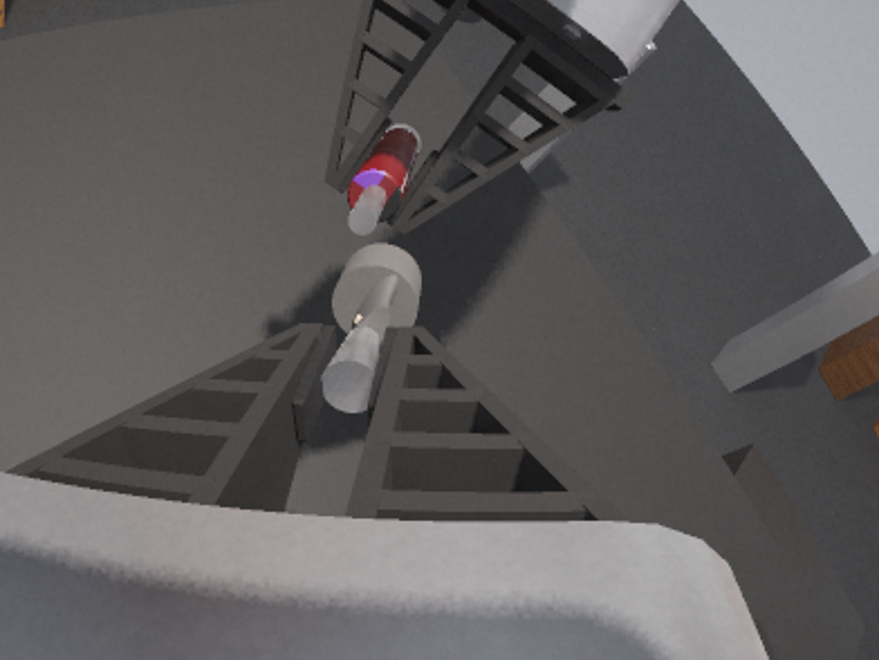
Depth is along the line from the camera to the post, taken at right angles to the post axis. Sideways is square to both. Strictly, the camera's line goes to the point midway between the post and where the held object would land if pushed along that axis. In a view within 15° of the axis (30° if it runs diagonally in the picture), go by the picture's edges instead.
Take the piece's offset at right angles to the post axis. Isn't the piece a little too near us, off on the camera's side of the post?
No
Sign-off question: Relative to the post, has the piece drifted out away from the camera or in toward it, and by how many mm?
Out away from the camera, 7.6 mm
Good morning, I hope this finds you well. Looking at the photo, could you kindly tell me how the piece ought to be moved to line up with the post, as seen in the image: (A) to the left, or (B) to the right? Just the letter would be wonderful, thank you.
A
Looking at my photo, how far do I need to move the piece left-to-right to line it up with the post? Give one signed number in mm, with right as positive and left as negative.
-8.9 mm
